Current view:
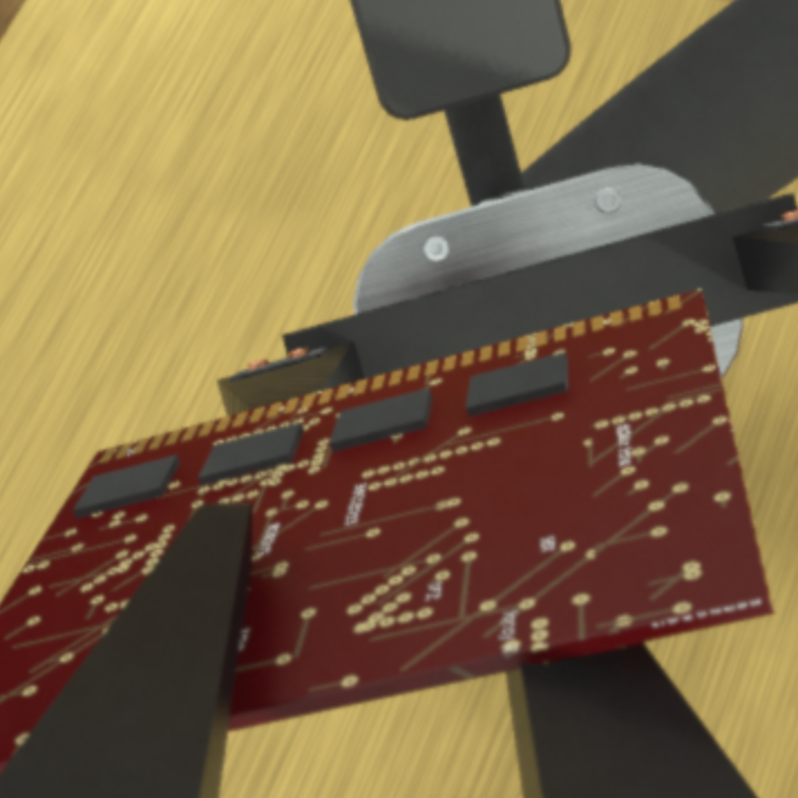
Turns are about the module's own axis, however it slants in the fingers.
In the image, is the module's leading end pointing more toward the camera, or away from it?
Away
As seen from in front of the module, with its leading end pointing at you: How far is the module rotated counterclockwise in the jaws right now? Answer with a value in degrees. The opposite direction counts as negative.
-19.2
